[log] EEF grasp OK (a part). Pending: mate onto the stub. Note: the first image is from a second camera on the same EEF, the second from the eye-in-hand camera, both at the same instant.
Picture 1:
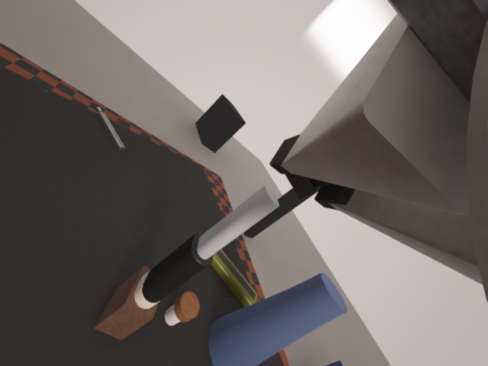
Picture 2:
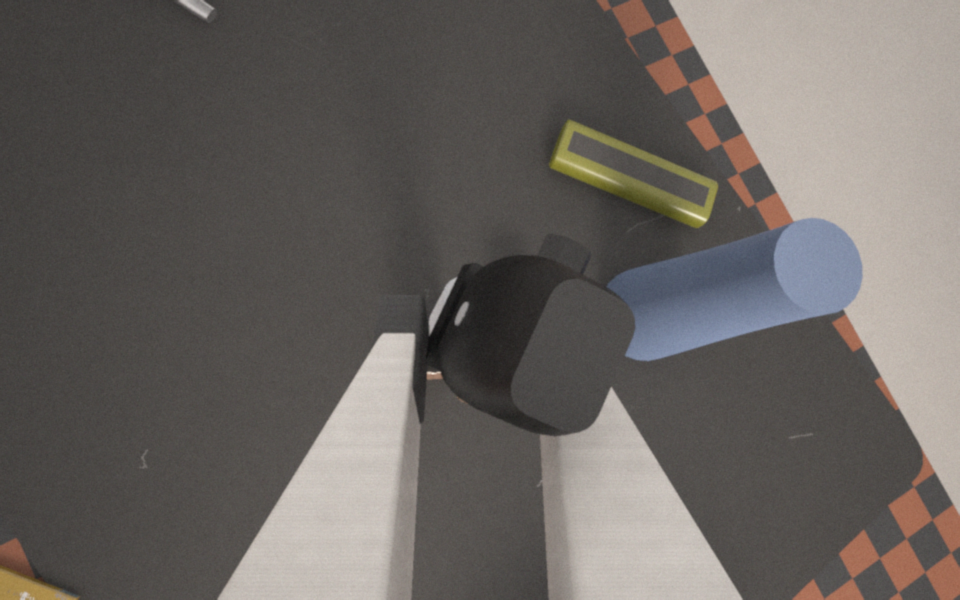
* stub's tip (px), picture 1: (271, 194)
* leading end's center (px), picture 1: (294, 182)
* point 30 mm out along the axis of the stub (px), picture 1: (317, 159)
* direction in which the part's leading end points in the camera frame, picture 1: [-0.77, 0.47, 0.43]
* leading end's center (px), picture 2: (471, 324)
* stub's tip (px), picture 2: (464, 312)
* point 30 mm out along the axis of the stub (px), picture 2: (483, 293)
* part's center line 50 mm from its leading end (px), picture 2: (560, 351)
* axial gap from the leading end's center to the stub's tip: 0.0145 m
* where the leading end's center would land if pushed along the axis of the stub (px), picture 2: (463, 330)
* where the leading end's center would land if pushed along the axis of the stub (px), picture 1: (272, 198)
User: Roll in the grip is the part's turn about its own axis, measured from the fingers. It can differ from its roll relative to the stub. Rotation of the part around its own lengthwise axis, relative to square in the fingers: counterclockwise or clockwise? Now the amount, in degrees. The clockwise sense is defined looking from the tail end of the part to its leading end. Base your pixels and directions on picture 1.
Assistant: clockwise, 26°
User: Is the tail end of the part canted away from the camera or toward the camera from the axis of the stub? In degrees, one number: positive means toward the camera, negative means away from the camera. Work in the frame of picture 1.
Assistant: 6
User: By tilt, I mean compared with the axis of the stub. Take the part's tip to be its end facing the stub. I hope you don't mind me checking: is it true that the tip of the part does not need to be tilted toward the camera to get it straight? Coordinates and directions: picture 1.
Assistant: No
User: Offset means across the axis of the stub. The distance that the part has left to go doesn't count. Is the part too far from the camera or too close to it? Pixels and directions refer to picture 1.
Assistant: Too close to the camera, by 3.9 mm.
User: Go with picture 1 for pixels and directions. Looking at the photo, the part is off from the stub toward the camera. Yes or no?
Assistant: Yes
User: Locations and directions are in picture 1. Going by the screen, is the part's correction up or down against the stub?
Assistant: The correction is up on the screen.
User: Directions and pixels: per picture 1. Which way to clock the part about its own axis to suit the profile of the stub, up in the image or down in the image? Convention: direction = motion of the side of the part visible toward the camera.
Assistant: down
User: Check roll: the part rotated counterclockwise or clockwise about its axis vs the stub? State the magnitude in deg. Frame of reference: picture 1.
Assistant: clockwise, 27°
